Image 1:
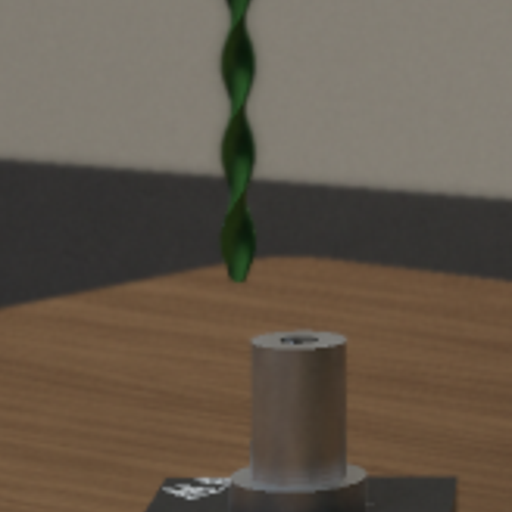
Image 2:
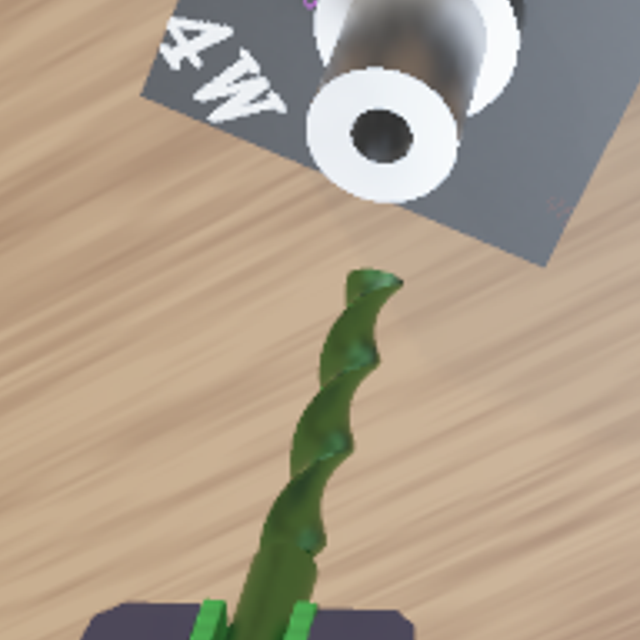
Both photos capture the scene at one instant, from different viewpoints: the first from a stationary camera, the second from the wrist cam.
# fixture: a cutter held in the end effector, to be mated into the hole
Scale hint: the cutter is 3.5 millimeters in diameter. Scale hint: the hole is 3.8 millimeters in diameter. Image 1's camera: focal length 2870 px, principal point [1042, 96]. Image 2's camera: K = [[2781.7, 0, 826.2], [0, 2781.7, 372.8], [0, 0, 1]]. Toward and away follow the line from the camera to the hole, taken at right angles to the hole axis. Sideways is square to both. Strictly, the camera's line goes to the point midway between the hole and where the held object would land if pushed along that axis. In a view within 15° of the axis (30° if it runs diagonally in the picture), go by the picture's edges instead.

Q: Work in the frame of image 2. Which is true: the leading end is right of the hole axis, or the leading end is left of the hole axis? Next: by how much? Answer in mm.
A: 2.3 mm right
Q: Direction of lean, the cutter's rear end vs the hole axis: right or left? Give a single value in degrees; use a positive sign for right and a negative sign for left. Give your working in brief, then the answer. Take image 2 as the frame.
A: Leading end at [375, 280]
30 mm back along its center line: [278, 586]
If it were straight, that would be at [278, 586]
The difference has a component of 0.0 px left
At about 19.81 px/mm, that's 0.0 / 19.81 = 0.0 mm
Its rear end leans asin(0.0 / 30) = 0° that way
Answer: 0
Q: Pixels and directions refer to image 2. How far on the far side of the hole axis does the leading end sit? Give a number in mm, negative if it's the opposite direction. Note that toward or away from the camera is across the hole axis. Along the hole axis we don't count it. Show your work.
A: Image 2: leading end at [375, 280], hole at [381, 136]
Image 1: leading end at [237, 279], hole at [298, 340]
Let g be the gap along the axis, d the offset away from image 2's camera, and s the offset to the right in image 2
s ≈ 2.3 mm
In image 2 it looks 8.3 mm out along the axis: 0.51 g + 0.86 d - 0.01 s = 8.3
In image 1 it looks 6.0 mm out along the axis: 0.98 g - 0.2 s = 6.0
Solving: g = 6.6 mm, d = 5.8 mm
Answer: +5.8
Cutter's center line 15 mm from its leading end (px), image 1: [238, 127]
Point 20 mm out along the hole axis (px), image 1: [299, 141]
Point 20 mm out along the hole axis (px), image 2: [322, 311]
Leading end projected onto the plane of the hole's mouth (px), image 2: [393, 224]
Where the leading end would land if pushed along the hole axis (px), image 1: [237, 345]
